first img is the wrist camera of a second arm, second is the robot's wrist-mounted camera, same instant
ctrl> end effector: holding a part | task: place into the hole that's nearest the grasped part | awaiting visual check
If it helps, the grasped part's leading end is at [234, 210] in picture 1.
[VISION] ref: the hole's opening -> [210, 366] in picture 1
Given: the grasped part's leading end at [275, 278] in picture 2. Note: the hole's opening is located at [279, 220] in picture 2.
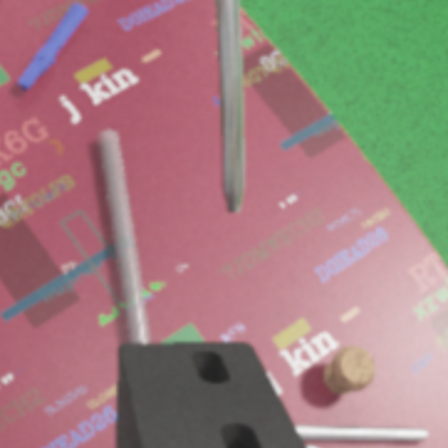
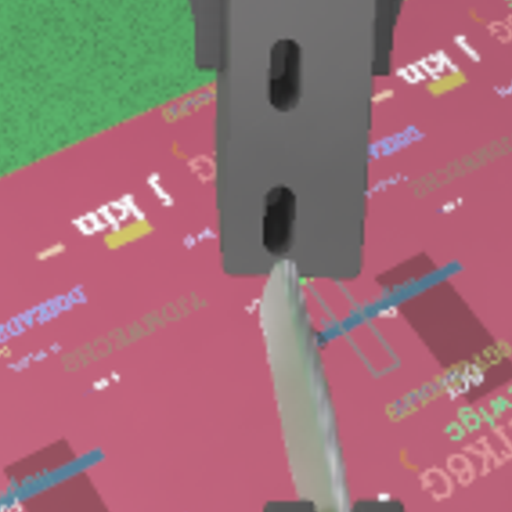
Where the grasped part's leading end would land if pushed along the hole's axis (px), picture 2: [265, 229]
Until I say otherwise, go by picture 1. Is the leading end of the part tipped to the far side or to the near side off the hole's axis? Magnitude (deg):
Near side, 6°
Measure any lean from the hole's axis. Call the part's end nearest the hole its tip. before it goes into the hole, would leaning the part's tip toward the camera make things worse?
yes
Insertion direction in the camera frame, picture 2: [0.11, -0.36, 0.93]
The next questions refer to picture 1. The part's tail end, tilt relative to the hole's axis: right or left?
Left
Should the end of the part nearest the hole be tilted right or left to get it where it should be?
left
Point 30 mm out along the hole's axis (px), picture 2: [291, 271]
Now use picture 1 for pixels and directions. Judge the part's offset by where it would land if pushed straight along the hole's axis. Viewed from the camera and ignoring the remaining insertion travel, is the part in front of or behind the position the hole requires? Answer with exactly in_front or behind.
behind
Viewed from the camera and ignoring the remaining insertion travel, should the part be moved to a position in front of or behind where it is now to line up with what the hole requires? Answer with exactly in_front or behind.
in_front
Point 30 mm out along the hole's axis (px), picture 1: [222, 204]
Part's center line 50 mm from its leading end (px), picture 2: [314, 447]
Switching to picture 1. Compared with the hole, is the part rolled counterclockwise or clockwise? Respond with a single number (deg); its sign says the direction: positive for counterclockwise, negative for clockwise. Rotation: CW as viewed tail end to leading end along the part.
-18
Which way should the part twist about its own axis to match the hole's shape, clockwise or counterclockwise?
Counterclockwise
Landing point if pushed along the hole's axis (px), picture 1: [222, 362]
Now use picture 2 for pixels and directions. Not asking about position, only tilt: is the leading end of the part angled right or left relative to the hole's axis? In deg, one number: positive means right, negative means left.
-1
